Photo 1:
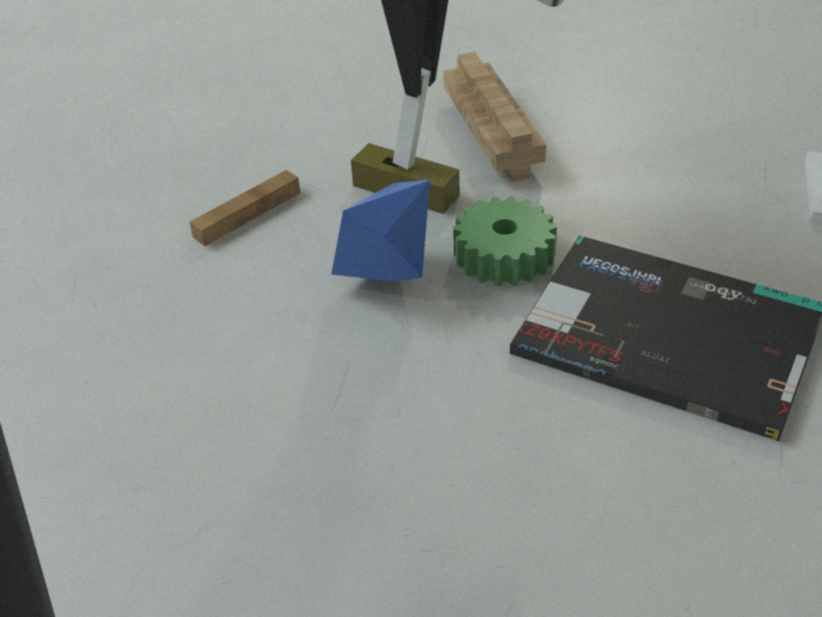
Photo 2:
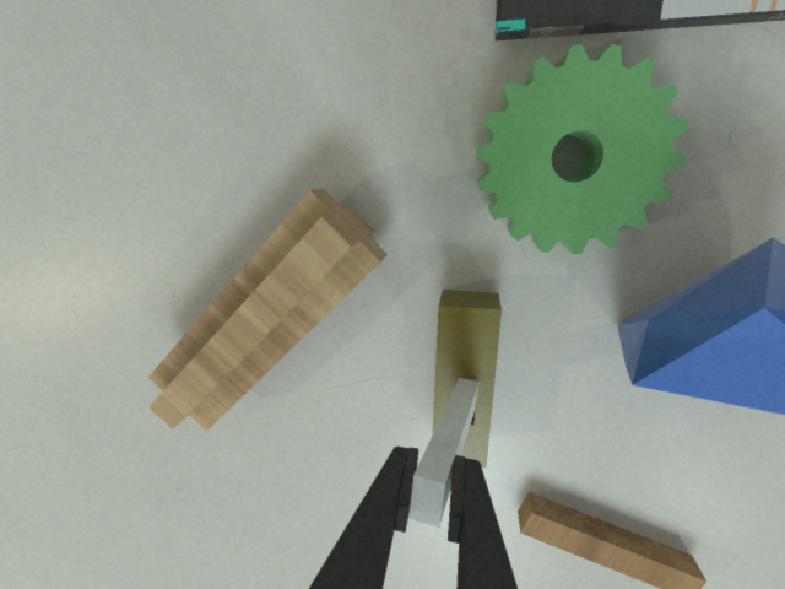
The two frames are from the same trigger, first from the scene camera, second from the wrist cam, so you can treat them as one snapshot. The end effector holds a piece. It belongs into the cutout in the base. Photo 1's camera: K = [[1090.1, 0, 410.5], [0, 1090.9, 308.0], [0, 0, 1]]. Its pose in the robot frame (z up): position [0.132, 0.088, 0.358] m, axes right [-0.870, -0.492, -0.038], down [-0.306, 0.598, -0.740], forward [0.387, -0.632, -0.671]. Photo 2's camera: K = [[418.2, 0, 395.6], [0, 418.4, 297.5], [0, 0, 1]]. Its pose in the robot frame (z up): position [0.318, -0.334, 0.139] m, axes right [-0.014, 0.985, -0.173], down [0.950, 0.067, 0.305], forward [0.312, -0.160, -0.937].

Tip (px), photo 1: (403, 163)
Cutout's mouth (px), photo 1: (392, 162)
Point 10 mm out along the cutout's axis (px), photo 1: (391, 146)
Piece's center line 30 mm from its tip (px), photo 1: (411, 115)
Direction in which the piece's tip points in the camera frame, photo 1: [-0.15, 0.76, 0.63]
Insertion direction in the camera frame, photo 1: [0.04, 0.74, 0.67]
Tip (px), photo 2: (466, 393)
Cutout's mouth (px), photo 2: (464, 411)
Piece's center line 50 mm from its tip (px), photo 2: (433, 482)
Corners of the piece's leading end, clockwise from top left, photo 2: (459, 377), (478, 381), (474, 409), (455, 405)
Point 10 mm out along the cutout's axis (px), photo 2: (464, 429)
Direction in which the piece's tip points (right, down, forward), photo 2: [0.30, -0.16, 0.94]
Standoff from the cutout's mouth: 1 mm
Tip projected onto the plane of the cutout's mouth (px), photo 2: (467, 391)
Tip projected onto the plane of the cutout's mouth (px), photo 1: (403, 165)
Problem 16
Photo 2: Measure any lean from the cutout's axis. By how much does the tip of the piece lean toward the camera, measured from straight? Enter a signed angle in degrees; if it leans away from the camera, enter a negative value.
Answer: -8°
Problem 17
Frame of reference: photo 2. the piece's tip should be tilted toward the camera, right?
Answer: yes
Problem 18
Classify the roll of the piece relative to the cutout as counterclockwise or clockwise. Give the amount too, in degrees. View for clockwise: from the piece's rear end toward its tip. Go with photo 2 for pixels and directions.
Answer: Clockwise, 3 degrees
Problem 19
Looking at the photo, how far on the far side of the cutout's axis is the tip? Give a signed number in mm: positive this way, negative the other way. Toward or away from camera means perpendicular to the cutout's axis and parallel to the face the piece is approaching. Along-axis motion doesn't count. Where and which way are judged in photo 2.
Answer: -7
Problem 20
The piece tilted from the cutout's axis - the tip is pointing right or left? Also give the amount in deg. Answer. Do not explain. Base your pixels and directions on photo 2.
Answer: Right, 7 degrees
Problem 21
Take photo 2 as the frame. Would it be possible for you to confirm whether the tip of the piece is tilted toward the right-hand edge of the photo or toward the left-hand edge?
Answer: It is tilted toward the right-hand edge.
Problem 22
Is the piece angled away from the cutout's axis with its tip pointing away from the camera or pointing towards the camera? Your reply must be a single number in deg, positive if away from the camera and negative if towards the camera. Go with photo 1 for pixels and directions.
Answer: -2
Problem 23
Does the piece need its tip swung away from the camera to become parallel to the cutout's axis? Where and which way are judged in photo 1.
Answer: Yes
